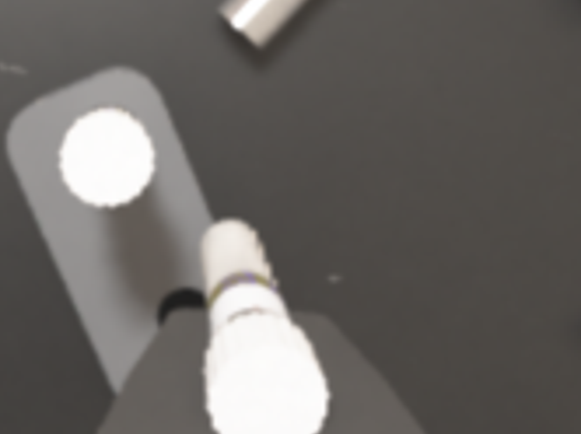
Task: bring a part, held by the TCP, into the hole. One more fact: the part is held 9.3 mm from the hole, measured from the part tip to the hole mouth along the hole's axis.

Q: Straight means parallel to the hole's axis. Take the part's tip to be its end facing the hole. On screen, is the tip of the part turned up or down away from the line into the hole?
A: up
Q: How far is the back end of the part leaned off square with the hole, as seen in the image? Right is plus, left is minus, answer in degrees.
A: -3°
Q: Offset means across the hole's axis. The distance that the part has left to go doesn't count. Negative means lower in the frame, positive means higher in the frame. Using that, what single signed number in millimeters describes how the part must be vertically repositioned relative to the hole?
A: -15 mm
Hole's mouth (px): [186, 316]
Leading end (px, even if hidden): [230, 249]
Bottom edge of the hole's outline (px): [186, 345]
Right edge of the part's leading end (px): [256, 249]
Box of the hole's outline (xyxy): [156, 287, 216, 345]
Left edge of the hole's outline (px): [156, 316]
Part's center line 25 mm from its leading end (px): [238, 283]
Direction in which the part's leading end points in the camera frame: [-0.01, -0.34, 0.94]
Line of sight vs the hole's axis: 15°
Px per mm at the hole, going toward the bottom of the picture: 5.0
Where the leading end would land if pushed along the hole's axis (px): [225, 240]
